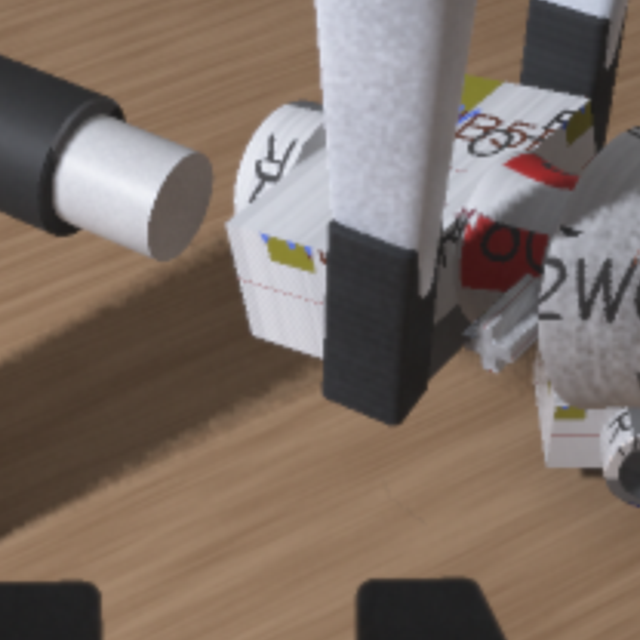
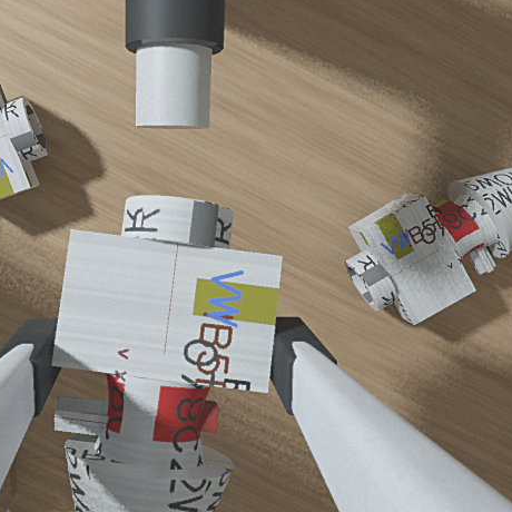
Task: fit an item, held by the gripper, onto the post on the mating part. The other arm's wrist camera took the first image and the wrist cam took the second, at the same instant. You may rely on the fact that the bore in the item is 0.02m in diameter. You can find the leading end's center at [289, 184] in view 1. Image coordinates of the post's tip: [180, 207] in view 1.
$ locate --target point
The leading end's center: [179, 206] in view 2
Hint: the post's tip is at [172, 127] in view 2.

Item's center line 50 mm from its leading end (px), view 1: [575, 257]
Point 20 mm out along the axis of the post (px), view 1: [287, 251]
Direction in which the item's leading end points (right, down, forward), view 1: [-0.74, -0.25, 0.62]
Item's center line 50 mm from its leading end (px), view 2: [153, 422]
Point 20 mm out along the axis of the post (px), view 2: [170, 207]
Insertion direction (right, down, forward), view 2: [0.02, -0.99, -0.14]
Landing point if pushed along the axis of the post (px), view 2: [181, 124]
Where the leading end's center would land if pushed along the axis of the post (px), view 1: [185, 143]

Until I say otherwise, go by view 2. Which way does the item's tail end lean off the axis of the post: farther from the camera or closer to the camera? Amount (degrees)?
Closer, 14°

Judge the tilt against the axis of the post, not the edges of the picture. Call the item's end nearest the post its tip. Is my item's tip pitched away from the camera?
Yes.

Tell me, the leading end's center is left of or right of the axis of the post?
Right

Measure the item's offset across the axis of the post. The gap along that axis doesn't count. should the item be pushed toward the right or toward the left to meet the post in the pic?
toward the left

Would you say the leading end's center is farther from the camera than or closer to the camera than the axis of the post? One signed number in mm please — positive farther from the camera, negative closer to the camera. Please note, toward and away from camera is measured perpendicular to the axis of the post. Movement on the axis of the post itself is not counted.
-11.5

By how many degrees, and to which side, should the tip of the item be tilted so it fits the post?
6° to the left

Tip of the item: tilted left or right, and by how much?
Right by 6°
